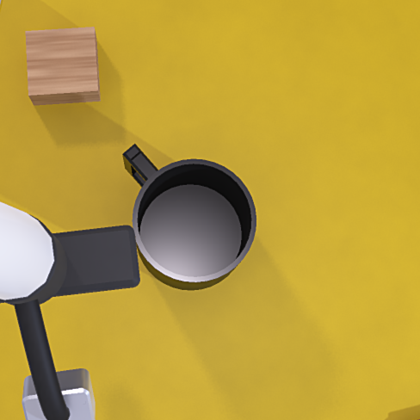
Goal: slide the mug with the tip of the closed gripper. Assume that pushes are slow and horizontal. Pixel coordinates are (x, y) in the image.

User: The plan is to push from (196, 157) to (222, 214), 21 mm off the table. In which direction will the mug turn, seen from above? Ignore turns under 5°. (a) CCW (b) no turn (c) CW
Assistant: c
